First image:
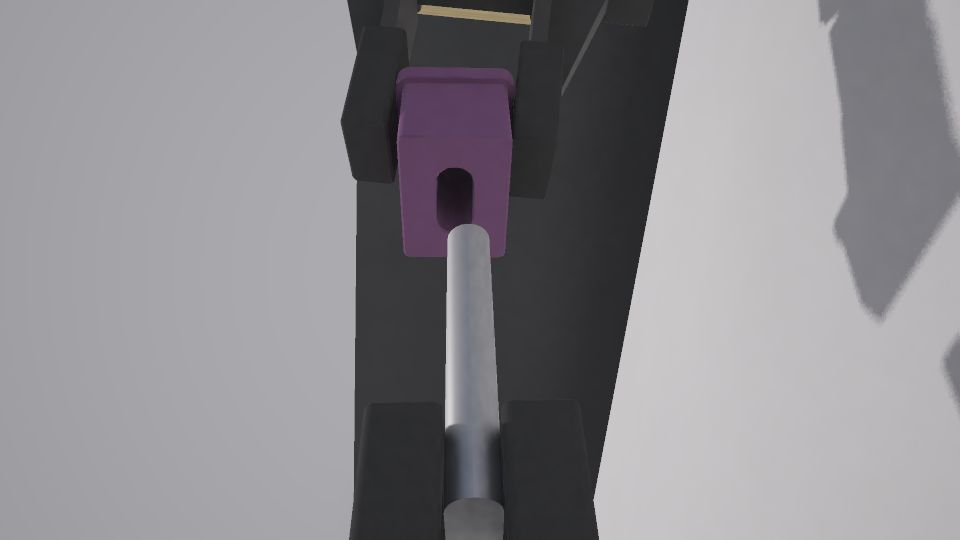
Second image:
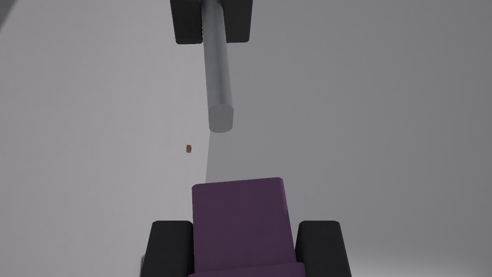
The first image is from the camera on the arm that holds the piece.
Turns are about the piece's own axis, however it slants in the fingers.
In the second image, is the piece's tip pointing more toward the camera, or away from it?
toward
